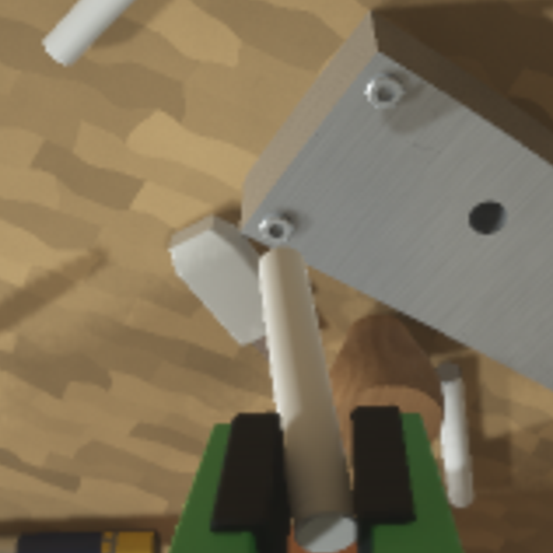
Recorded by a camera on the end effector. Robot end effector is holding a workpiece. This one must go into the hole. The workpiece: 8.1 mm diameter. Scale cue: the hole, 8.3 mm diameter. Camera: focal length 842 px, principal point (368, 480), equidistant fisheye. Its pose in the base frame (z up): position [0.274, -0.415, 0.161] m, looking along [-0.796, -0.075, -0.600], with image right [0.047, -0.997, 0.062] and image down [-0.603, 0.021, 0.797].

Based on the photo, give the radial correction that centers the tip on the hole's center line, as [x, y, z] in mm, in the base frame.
[-7.9, -41.3, 0.0]
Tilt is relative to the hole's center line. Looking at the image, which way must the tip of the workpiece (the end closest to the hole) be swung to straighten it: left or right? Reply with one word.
right
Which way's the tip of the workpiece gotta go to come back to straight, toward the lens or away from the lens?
Toward
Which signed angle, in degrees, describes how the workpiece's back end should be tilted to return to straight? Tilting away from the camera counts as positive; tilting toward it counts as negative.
+4°
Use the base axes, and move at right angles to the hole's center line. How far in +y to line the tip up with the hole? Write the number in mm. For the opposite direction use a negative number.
-41
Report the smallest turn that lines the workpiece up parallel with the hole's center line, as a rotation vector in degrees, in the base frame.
[-6, -6, 0]
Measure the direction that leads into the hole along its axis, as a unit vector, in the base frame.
[0.00, 0.00, -1.00]
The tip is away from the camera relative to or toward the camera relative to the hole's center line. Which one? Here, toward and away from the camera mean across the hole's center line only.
Toward
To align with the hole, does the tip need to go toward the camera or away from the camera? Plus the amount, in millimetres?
Away, 15 mm
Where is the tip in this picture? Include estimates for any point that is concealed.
(282, 265)
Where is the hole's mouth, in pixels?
(488, 218)
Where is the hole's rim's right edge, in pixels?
(508, 215)
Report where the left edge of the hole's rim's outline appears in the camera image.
(468, 220)
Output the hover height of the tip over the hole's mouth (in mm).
26 mm
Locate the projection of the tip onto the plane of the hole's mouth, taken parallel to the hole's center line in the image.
(283, 183)
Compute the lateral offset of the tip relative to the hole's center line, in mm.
42 mm
